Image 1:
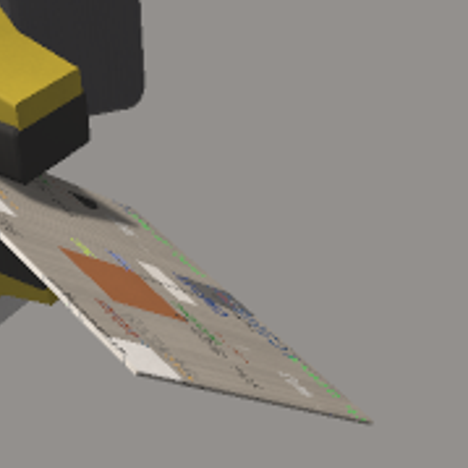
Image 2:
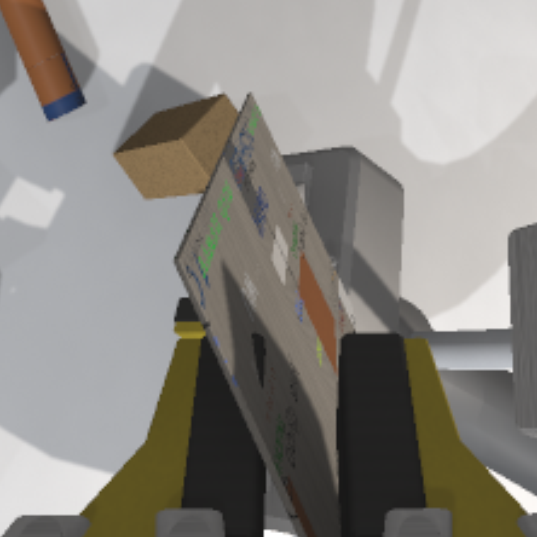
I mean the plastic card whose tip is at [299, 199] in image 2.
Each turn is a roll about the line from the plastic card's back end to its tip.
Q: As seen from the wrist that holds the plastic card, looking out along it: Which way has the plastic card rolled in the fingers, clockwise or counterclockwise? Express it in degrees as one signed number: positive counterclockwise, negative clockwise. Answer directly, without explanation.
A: +26
